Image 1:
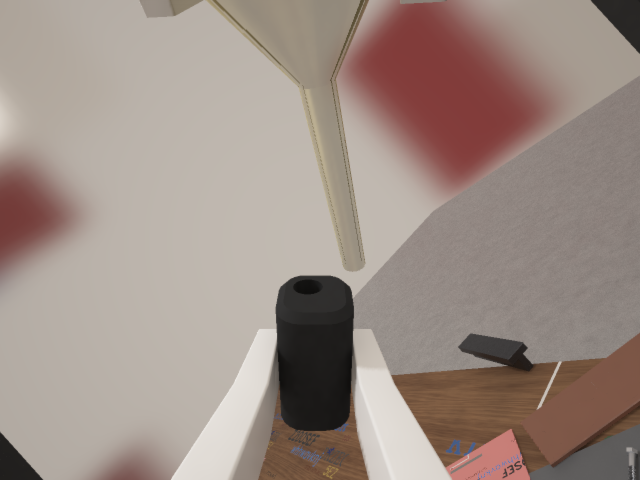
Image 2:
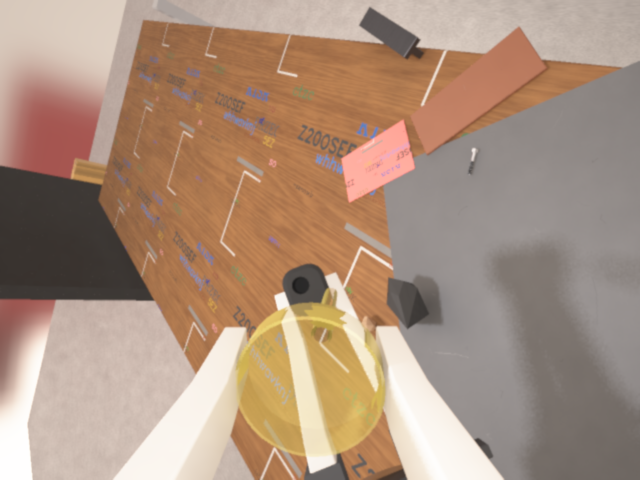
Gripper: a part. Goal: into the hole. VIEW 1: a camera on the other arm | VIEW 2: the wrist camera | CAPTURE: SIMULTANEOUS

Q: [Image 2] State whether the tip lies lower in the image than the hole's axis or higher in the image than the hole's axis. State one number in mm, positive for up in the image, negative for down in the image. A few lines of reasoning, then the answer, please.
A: Tip at (331, 293), hole at (300, 285)
Gap along the axis ≈ 11.1 mm
Pushed straight in, it lands at (330, 293)
Its miss has a component of 7.8 px down in the image
Scale that way ≈ 2.17 px/mm
Offset = 7.8 / 2.17 = 3.6 mm
Final answer: -3.6
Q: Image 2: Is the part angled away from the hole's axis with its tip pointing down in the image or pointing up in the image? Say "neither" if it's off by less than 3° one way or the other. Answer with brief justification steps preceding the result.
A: Tip at (331, 293)
50 mm back along its center line: (319, 343)
If it were straight, that would be at (337, 298)
The difference has a component of 45.8 px down in the image
At about 3.27 px/mm, that's 45.8 / 3.27 = 14.0 mm
Its rear end leans asin(14.0 / 50) = 16° that way, so its tip points up in the image
Final answer: up
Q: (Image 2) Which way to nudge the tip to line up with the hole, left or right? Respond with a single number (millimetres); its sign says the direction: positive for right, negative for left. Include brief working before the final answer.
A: Tip at (331, 293), hole at (300, 285)
Gap along the axis ≈ 11.1 mm
Pushed straight in, it lands at (330, 293)
Its miss has a component of 29.8 px right
Scale that way ≈ 2.15 px/mm
Offset = 29.8 / 2.15 = 13.9 mm
Final answer: -13.9
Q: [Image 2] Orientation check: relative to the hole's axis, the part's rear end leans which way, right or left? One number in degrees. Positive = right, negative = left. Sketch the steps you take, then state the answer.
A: Tip at (331, 293)
50 mm back along its center line: (319, 343)
If it were straight, that would be at (337, 298)
The difference has a component of 18.0 px left
At about 3.21 px/mm, that's 18.0 / 3.21 = 5.6 mm
Its rear end leans asin(5.6 / 50) = 6° that way, so its tip points right
Final answer: -6
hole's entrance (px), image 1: (307, 286)
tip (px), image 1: (354, 264)
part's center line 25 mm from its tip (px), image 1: (335, 173)
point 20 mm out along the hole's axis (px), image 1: (307, 218)
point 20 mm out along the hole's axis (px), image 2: (298, 285)
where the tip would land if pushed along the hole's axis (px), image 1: (352, 302)
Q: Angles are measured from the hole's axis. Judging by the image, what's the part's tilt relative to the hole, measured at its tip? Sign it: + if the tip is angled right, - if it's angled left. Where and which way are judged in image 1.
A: 11°
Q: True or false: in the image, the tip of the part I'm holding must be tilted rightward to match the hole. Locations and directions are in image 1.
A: False
